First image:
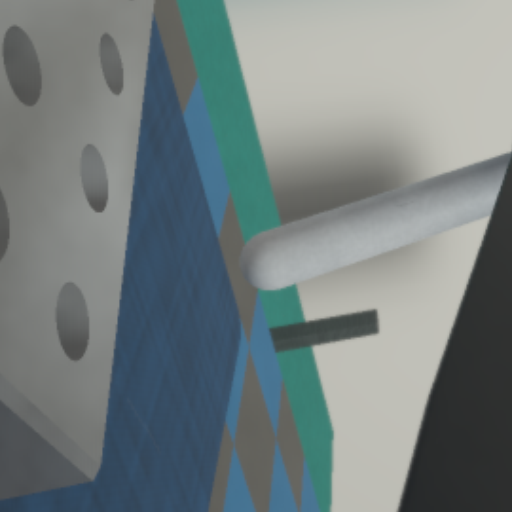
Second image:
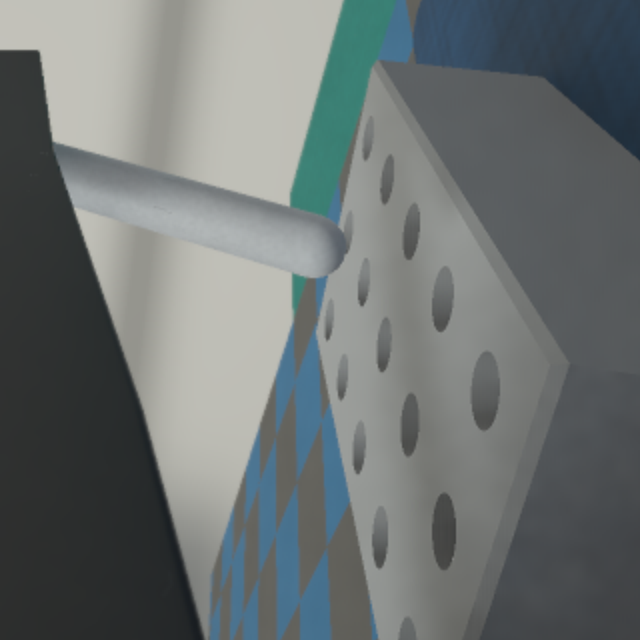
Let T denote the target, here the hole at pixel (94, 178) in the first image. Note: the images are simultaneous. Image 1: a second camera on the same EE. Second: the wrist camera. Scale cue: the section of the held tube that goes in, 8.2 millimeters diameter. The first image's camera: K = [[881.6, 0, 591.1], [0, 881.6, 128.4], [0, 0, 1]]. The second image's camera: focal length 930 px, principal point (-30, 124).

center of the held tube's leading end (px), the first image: (241, 270)
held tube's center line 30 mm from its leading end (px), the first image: (449, 200)
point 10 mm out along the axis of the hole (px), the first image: (175, 166)
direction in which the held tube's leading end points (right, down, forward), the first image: [-0.89, 0.29, -0.36]
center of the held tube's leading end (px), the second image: (344, 255)
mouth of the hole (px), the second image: (442, 299)
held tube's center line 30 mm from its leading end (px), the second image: (120, 190)
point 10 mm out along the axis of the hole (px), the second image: (366, 287)
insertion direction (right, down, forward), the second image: [0.97, 0.12, -0.20]
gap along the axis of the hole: 16.2 mm
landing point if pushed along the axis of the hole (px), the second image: (482, 275)
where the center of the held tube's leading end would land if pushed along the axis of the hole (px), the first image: (113, 291)
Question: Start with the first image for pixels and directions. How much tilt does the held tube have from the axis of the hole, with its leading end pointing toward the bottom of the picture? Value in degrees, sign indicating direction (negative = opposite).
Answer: 9
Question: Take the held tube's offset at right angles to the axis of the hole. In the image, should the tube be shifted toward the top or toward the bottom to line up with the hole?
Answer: Toward the top
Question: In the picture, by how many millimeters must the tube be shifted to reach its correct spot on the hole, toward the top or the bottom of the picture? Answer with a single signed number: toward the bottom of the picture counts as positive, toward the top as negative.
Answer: -15.2 mm
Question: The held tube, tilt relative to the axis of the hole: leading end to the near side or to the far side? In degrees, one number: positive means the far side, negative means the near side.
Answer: -11
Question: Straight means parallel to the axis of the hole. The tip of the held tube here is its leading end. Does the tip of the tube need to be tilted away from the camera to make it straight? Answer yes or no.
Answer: yes
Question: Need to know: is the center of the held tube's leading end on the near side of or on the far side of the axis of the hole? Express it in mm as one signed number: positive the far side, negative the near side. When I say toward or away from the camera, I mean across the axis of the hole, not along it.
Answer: 1.2
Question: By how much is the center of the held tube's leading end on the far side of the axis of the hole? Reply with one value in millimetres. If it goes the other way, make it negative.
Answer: 1.2
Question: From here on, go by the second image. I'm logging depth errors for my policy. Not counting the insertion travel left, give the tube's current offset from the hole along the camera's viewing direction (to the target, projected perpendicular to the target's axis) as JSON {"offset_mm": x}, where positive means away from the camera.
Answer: {"offset_mm": -14.8}
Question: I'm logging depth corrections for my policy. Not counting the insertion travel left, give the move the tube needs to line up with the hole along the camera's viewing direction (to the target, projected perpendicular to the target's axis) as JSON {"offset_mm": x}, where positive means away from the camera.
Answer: {"offset_mm": 14.8}
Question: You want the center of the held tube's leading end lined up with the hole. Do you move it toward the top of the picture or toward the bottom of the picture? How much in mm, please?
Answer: down, 3.8 mm
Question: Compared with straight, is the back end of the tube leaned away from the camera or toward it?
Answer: Away from the camera
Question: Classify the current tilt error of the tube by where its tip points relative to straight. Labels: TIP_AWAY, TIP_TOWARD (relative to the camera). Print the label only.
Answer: TIP_TOWARD
